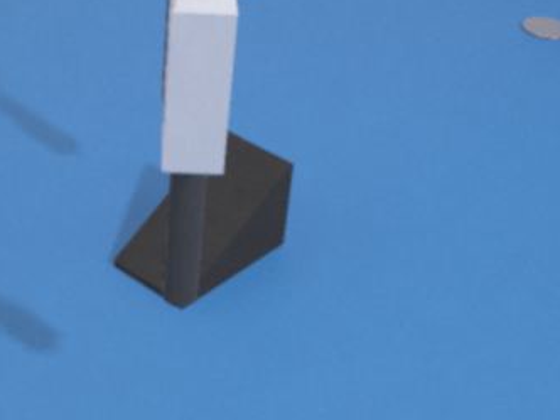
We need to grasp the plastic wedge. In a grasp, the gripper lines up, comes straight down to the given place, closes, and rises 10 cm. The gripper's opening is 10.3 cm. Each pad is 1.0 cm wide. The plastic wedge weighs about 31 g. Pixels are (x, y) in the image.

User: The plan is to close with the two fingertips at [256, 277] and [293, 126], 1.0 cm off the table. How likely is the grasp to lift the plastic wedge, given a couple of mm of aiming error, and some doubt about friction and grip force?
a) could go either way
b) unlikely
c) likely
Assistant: b
